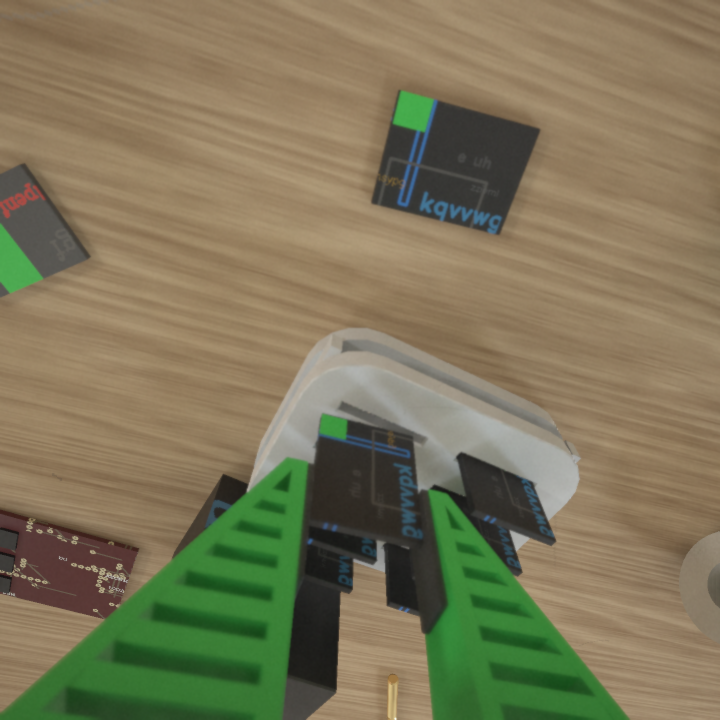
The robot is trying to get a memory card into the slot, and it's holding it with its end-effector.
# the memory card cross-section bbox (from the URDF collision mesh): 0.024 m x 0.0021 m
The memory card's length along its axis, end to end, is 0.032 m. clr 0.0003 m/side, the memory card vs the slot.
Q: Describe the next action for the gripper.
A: Swing the memory card's tail end 3° toward the viewer, pivoting on its leading end. Roll it 10° clockwise, as seen from its tail end. Move the memory card 4 mm to the right and 1 mm away from the viewer. Then push it straight in.
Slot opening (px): (382, 424)
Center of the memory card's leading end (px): (366, 427)
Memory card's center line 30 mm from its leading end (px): (365, 526)
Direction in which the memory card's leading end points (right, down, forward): [0.02, -0.55, 0.83]
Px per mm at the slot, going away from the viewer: 3.1
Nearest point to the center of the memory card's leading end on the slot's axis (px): (383, 430)
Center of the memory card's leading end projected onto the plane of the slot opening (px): (366, 421)
